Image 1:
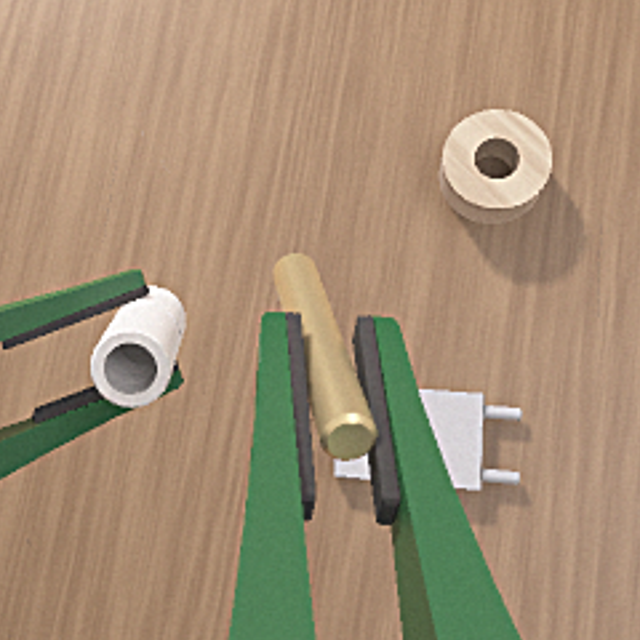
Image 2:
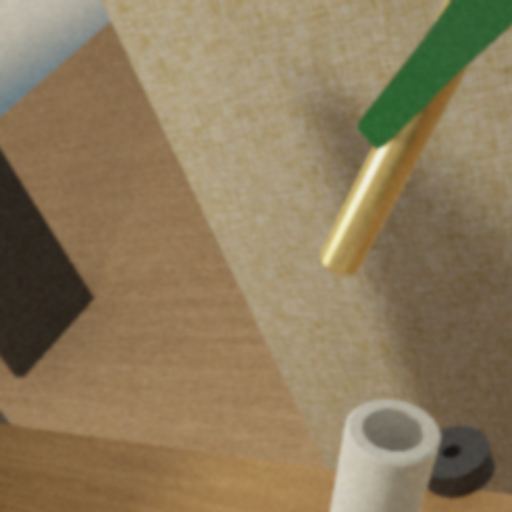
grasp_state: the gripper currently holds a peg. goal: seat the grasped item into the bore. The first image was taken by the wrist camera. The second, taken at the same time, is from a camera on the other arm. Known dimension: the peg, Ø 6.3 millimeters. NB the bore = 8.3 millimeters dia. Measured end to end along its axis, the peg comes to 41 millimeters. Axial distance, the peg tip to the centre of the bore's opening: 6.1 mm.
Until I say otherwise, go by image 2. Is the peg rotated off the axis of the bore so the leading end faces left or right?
left

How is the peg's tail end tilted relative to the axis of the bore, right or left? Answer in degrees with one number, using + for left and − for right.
-18

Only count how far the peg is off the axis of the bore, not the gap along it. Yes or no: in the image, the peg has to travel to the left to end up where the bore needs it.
No

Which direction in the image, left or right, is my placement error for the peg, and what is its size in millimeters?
Left, 11.5 mm

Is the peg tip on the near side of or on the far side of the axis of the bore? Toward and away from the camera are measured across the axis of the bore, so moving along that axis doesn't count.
far side

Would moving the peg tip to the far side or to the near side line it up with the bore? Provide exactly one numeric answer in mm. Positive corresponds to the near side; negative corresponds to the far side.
27.3
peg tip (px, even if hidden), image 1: [293, 270]
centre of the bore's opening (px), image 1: [130, 369]
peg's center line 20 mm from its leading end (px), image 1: [317, 342]
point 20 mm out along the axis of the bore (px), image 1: [112, 408]
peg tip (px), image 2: [337, 265]
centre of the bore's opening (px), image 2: [393, 429]
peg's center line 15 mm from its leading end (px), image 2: [384, 175]
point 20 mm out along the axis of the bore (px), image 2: [422, 303]
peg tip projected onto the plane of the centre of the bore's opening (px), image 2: [333, 299]
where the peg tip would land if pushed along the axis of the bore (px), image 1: [292, 263]
